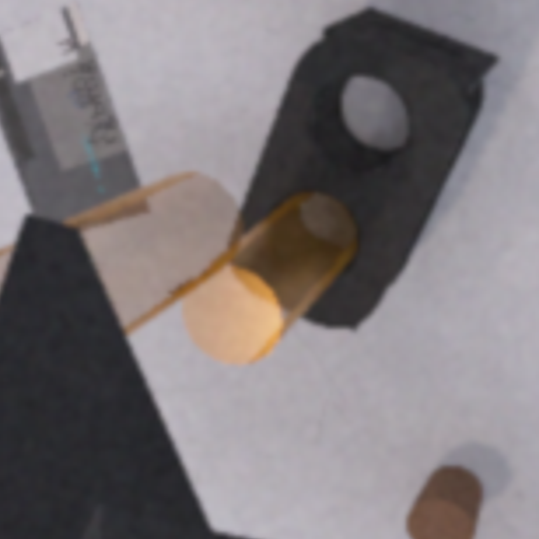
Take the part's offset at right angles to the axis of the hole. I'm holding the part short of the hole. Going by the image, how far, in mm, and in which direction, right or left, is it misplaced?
21.7 mm, left

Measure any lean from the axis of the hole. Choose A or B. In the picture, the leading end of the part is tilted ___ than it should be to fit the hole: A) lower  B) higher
A

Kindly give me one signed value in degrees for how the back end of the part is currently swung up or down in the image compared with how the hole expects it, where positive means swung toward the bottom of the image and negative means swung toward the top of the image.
-5°

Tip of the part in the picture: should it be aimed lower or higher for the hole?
higher

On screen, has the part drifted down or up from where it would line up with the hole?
Down

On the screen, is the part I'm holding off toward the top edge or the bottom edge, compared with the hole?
bottom

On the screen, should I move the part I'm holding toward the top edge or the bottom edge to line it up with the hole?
top
